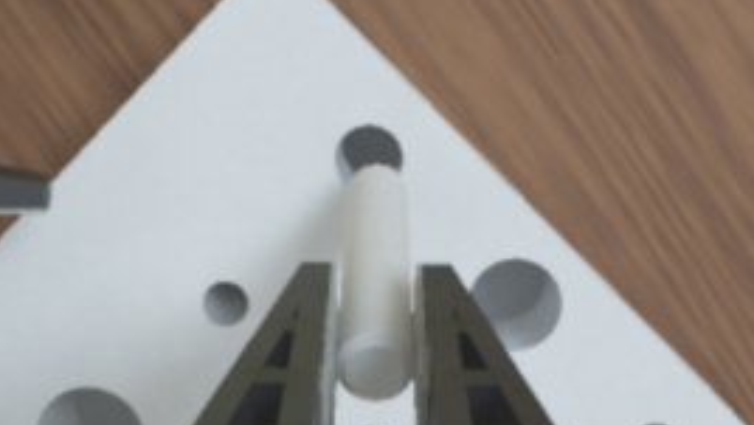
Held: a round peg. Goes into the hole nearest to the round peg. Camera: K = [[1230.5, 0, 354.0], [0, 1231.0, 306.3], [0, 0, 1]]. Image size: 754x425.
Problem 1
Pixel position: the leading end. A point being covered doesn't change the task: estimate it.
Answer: (377, 190)
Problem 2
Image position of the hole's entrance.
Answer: (369, 159)
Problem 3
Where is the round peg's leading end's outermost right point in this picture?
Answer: (398, 190)
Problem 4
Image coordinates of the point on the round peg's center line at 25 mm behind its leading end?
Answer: (376, 246)
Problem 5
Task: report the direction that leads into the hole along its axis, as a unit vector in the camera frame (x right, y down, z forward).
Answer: [0.04, -0.20, 0.98]
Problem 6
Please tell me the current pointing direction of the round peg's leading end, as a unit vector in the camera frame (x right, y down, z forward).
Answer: [0.02, -0.45, 0.89]
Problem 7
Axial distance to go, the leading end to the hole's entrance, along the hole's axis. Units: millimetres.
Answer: Hard to tell from nearly end-on: about 0 to 11 mm. A side view would help.
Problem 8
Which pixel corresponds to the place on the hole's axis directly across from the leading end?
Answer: (368, 161)
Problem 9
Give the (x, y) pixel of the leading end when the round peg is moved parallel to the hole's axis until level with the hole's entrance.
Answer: (377, 187)
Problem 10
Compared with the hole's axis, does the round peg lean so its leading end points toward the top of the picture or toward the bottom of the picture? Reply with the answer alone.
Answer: Up
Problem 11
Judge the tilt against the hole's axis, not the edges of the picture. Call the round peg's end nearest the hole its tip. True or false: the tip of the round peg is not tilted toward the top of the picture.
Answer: False
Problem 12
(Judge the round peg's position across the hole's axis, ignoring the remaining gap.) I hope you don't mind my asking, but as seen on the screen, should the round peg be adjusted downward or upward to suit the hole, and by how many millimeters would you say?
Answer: Upward, 5 mm
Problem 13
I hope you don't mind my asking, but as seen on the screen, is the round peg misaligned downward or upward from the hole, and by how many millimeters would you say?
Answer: Downward, 5 mm
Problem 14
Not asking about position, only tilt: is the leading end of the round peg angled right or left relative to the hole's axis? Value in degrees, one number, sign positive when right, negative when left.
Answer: -1
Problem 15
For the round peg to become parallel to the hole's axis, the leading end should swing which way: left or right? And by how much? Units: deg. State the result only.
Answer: 1° right
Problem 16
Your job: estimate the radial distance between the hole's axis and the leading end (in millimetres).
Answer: 5
